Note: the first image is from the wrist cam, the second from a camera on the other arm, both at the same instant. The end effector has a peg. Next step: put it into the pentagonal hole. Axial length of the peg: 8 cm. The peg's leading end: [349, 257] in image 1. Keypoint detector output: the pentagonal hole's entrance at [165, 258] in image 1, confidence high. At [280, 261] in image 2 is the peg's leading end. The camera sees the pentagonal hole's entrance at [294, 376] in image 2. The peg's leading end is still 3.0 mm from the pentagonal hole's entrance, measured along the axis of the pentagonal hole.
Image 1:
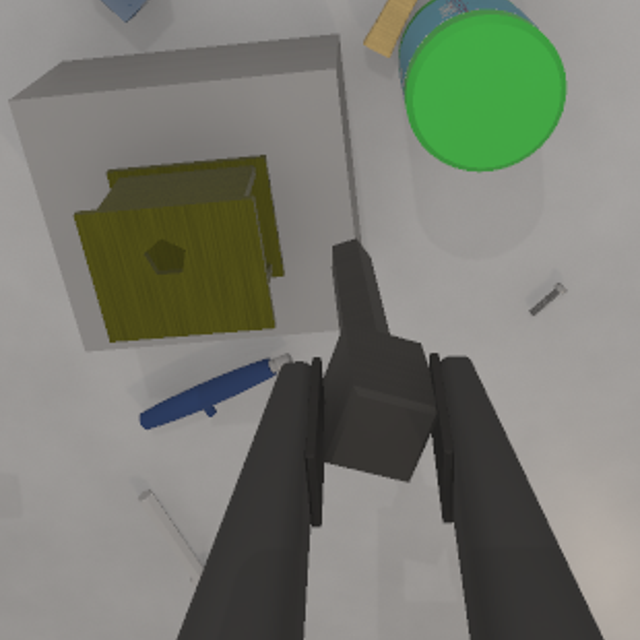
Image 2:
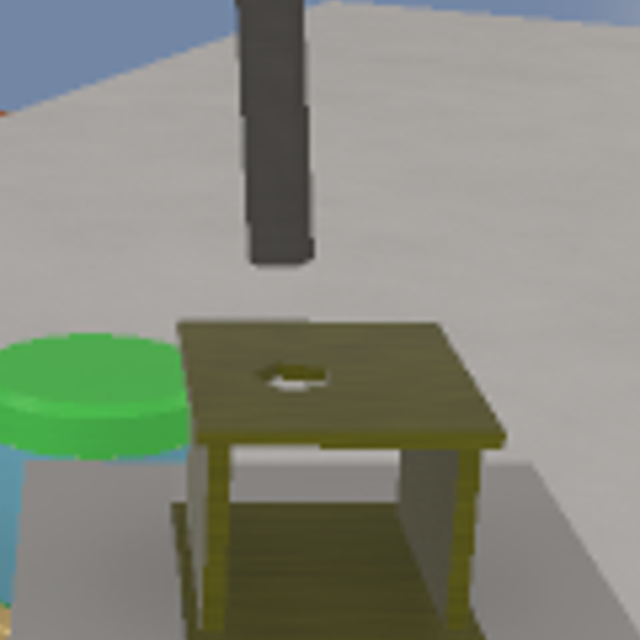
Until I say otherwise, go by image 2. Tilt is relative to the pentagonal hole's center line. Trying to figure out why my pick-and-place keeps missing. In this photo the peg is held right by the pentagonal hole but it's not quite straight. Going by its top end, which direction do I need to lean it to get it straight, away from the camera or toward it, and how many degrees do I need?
Toward the camera, 4°
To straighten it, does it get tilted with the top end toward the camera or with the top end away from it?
Top toward
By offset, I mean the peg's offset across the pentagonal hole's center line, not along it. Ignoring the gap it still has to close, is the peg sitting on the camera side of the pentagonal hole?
No
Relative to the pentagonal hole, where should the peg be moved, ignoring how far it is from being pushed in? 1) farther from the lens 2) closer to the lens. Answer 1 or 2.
2
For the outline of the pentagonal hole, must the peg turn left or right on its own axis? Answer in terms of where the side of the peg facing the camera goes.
Right
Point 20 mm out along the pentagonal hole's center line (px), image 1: [148, 296]
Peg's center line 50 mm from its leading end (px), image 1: [366, 352]
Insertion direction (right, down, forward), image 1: [0.00, -0.45, 0.89]
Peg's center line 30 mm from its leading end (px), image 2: [272, 75]
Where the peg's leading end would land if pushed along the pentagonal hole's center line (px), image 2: [280, 279]
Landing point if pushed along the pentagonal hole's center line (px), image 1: [349, 252]
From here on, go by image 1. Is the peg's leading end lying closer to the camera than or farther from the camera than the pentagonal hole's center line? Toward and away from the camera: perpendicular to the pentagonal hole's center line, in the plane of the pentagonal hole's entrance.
Closer
